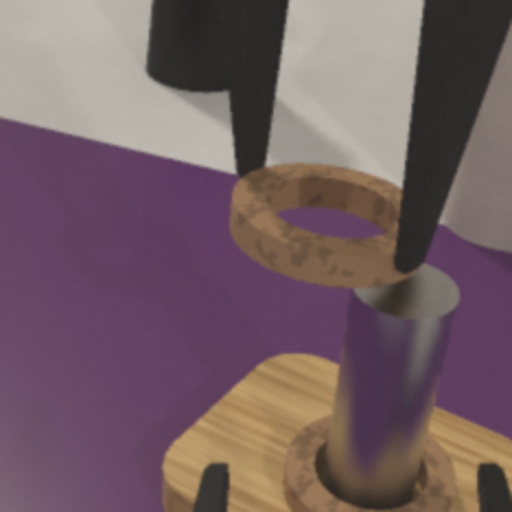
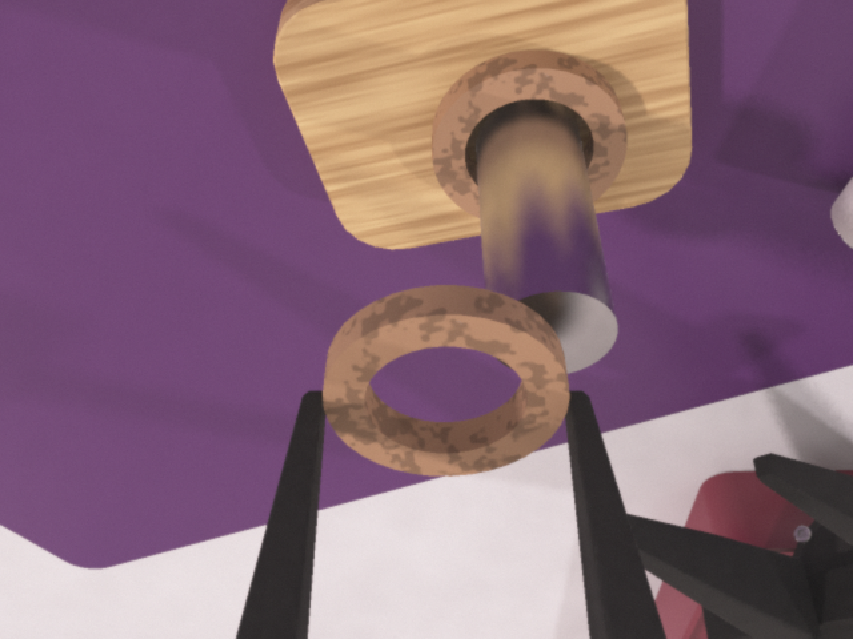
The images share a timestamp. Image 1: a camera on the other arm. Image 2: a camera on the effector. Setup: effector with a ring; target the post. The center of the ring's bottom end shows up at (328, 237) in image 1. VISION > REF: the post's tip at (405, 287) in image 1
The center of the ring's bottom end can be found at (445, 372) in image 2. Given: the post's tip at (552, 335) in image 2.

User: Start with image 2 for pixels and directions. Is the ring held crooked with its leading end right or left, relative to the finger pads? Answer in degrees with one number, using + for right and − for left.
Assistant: 0
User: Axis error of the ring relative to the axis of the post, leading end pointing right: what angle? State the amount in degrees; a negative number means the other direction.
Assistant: 0
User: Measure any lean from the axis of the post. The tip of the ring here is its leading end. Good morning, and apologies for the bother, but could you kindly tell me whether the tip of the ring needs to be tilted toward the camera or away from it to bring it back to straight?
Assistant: Toward
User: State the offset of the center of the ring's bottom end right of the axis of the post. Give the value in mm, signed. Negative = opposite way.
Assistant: -16.4
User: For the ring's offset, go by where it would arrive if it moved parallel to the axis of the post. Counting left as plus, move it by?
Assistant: -16.4 mm
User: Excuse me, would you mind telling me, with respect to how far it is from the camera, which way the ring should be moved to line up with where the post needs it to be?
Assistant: Nearer the camera
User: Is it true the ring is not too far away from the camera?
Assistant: No
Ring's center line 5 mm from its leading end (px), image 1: (332, 212)
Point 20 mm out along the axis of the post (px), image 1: (425, 185)
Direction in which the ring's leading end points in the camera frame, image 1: [-0.16, 0.80, 0.58]
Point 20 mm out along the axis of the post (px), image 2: (566, 447)
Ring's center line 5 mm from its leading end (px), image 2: (445, 397)
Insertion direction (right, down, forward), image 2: [0.00, -0.74, 0.67]
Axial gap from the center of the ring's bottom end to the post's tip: 3.8 mm
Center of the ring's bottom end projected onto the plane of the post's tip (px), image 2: (444, 352)
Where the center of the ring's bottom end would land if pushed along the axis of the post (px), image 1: (325, 255)
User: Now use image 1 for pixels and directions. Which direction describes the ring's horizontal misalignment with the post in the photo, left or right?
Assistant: Left
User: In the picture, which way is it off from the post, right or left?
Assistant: left
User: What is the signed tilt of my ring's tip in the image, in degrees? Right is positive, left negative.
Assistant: -2°
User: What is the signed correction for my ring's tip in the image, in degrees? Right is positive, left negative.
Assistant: 2°
